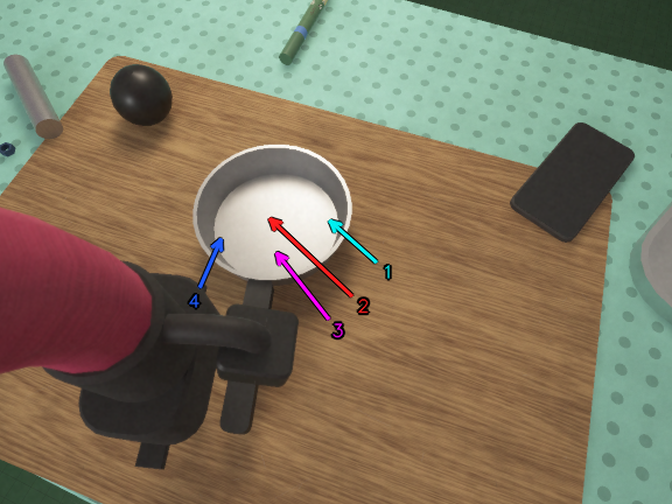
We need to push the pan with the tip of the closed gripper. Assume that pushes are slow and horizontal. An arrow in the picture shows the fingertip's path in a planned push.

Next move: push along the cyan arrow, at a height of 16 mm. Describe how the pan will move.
It slides, and turns counterclockwise by about 15° (seen from above).
